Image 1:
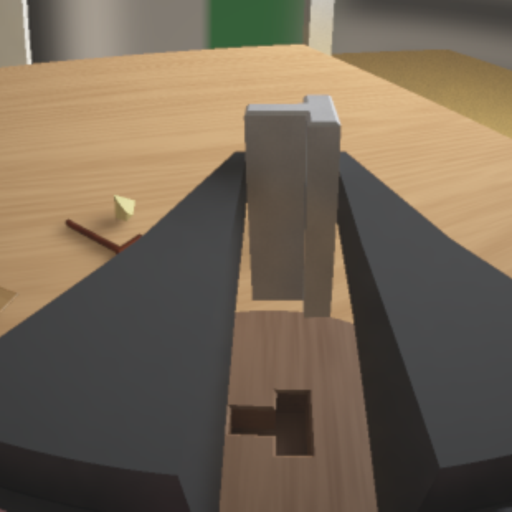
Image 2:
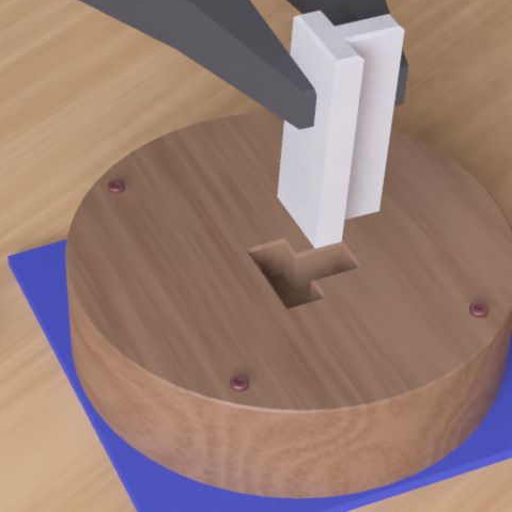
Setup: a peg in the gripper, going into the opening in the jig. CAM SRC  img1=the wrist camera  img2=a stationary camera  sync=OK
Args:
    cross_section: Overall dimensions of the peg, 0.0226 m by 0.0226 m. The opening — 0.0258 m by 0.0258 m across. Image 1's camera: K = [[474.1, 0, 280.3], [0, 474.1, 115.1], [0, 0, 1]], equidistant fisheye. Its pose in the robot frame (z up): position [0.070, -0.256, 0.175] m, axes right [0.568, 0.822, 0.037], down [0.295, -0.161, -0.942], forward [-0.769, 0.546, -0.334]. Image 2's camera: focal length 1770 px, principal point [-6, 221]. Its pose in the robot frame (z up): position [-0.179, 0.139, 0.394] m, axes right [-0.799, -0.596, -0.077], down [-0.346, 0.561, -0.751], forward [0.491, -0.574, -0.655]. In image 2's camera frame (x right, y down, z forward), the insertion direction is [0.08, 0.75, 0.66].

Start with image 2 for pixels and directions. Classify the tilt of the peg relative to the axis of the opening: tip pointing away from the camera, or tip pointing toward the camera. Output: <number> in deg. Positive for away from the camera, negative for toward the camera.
-1

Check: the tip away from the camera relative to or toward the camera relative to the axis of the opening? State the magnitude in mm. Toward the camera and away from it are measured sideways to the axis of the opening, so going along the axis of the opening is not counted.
Toward, 21 mm

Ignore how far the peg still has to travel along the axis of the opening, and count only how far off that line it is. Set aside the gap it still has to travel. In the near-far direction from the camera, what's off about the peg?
It's too near the camera.

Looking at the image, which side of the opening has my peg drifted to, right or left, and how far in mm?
Right, 6 mm

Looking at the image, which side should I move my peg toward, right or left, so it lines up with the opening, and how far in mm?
Left, 6 mm

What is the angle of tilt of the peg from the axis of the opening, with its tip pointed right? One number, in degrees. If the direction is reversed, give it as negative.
-2

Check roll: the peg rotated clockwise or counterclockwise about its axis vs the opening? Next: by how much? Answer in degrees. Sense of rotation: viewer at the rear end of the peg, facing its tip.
0 degrees
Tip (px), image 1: [290, 294]
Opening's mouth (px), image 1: [269, 421]
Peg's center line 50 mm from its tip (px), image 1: [290, 144]
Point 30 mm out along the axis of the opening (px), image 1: [271, 364]
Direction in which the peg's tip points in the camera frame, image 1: [0.01, 0.94, 0.33]
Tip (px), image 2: [334, 215]
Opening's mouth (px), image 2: [309, 265]
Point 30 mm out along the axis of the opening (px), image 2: [313, 187]
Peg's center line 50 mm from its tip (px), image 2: [352, 62]
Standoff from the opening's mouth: 38 mm
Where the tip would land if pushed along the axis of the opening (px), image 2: [327, 317]
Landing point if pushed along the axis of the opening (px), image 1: [284, 373]

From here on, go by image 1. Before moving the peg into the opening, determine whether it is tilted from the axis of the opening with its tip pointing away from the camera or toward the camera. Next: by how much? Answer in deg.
0 degrees
